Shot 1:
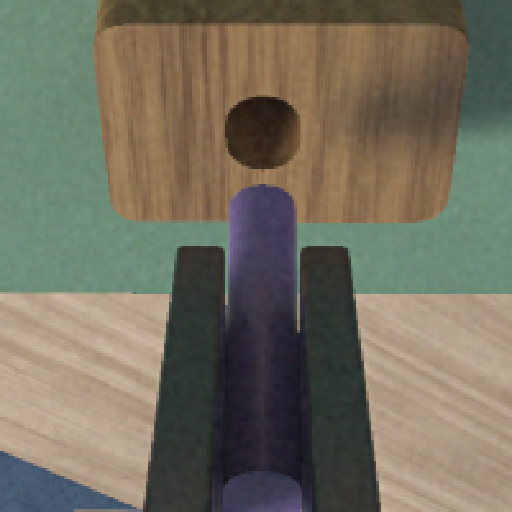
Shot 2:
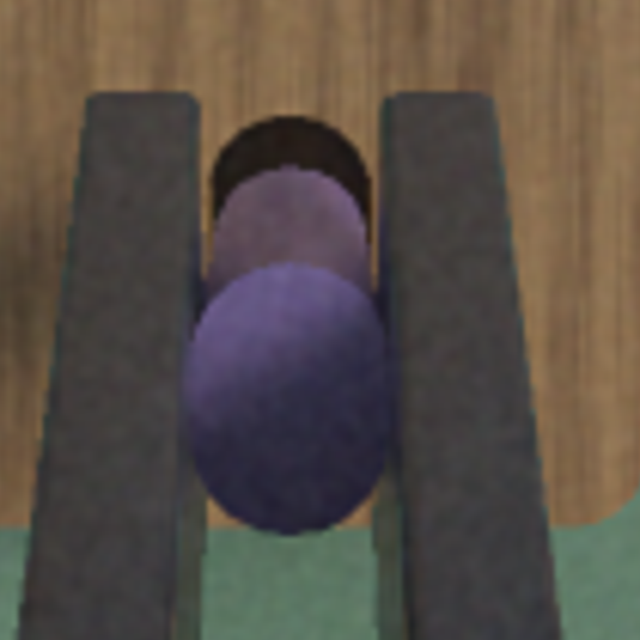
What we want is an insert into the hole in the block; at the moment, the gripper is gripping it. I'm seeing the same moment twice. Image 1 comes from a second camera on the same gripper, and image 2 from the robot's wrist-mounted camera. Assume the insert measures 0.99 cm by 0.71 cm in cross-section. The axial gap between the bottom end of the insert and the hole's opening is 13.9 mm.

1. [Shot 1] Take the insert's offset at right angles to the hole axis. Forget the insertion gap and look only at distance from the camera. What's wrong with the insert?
Too close to the camera.
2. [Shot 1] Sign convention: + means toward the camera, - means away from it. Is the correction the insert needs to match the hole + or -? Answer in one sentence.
The correction is -.
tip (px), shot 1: (262, 217)
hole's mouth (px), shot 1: (263, 133)
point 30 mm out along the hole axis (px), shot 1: (262, 338)
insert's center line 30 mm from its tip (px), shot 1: (262, 450)
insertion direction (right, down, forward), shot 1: [0.00, -0.75, 0.66]
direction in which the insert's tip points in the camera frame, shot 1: [0.00, -0.75, 0.66]
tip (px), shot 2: (289, 273)
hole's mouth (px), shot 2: (289, 225)
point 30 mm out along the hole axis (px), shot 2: (289, 307)
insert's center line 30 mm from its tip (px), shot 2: (289, 376)
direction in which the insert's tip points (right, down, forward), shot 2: [0.00, -0.10, 1.00]
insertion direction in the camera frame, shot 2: [0.00, -0.10, 1.00]
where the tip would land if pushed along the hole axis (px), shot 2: (289, 238)
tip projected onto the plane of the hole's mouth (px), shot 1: (262, 129)
